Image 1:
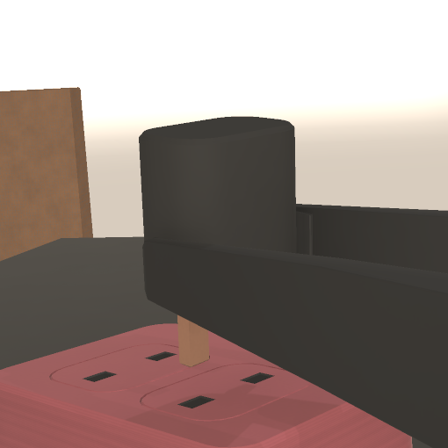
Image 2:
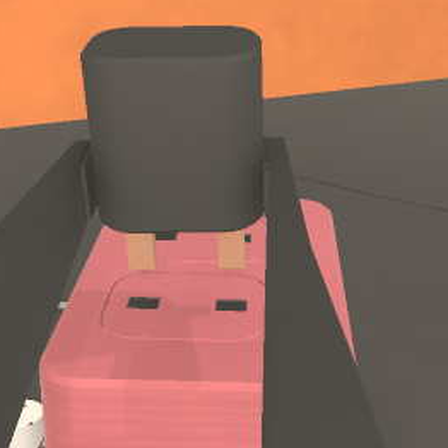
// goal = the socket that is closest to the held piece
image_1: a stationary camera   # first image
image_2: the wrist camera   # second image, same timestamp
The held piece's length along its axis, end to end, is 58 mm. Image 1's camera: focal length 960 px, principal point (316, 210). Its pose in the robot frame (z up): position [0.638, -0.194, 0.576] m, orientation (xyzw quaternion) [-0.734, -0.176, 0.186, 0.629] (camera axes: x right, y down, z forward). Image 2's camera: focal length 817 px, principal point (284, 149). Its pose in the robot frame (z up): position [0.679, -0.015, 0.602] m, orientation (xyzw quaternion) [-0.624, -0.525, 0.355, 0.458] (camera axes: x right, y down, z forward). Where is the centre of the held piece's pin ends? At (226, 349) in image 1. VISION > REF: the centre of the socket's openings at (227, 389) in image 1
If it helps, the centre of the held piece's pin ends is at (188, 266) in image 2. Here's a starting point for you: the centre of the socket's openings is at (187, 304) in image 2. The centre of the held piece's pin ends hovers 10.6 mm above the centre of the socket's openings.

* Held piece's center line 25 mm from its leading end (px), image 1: (223, 256)
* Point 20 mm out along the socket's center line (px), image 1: (222, 314)
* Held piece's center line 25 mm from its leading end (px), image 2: (181, 175)
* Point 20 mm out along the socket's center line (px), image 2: (187, 231)
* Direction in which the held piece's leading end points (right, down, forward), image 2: [0.01, 0.91, 0.42]
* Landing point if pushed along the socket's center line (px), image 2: (188, 304)
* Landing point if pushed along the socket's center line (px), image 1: (228, 389)

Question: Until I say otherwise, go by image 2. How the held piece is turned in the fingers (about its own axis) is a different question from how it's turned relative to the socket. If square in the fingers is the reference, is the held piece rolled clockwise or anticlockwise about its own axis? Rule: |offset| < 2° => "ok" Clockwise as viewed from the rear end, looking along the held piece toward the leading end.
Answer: ok

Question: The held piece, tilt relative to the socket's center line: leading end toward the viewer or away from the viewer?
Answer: Away

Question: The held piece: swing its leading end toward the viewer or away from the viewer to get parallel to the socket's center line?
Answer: Toward

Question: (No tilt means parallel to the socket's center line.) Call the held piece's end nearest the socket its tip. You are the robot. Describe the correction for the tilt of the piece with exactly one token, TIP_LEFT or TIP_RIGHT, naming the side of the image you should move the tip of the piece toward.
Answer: TIP_LEFT

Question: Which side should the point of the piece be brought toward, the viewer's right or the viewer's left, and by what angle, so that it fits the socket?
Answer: The viewer's left, 3°

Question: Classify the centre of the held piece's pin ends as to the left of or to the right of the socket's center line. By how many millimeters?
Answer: 0 mm

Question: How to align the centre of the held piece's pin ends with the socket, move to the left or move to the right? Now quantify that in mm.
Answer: 0 mm

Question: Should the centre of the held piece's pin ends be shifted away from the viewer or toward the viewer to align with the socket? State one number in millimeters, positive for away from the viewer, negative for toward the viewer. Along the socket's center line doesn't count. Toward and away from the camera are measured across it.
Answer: 0
